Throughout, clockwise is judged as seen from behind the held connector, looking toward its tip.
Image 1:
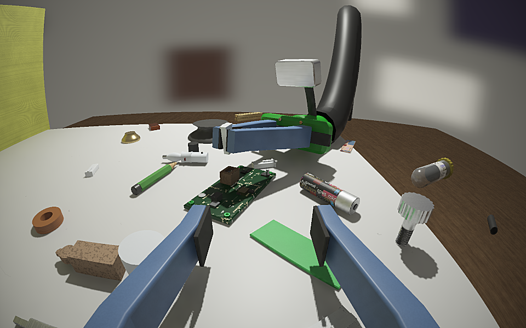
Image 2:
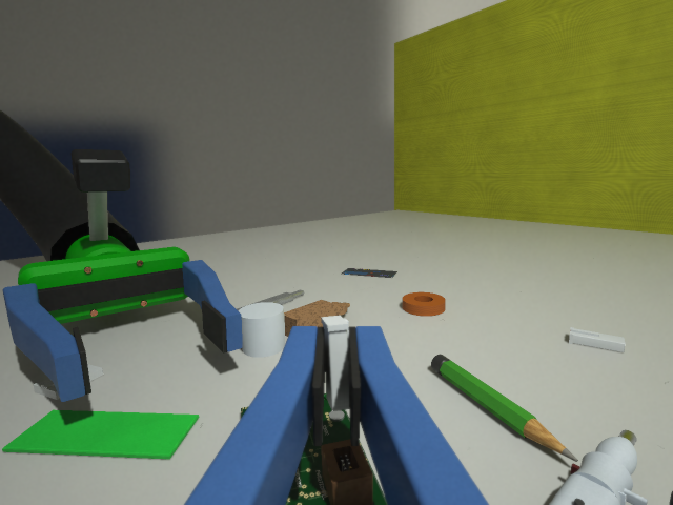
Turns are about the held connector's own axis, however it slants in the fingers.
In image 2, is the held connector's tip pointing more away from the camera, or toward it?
Away

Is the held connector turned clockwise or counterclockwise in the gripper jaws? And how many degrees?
Counterclockwise, 12.4°

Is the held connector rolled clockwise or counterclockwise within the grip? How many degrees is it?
Counterclockwise, 12.4°
